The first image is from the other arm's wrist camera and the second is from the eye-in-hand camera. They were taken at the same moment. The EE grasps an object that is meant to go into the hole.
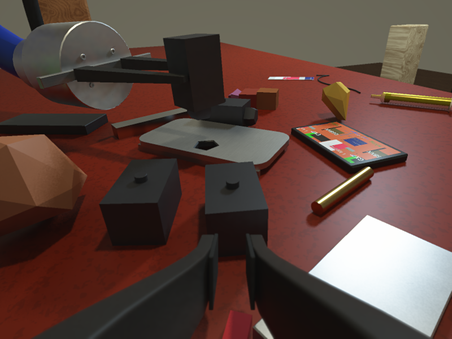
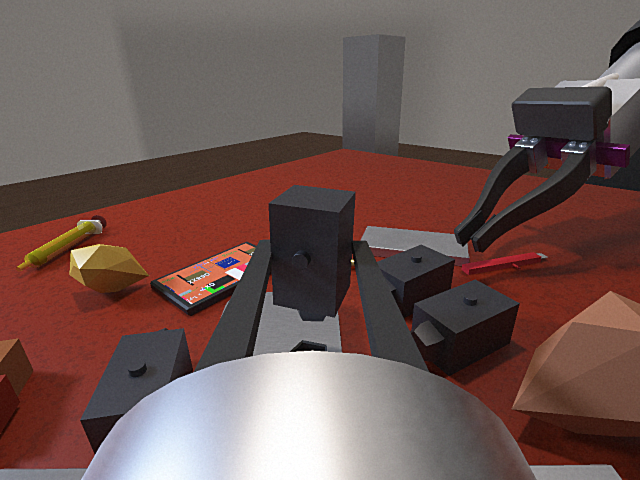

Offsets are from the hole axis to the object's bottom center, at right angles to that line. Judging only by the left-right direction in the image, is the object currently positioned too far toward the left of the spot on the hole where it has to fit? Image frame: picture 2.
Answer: No
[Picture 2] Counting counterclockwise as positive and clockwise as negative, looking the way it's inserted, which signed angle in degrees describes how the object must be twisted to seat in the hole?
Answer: 19°
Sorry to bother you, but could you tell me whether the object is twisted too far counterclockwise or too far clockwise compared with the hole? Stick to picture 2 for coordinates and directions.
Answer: Clockwise
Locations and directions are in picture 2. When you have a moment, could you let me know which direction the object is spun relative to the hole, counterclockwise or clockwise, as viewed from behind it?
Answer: Clockwise
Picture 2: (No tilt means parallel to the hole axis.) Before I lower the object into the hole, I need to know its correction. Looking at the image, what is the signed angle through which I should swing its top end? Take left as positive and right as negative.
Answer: 2°
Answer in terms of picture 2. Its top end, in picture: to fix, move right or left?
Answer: left
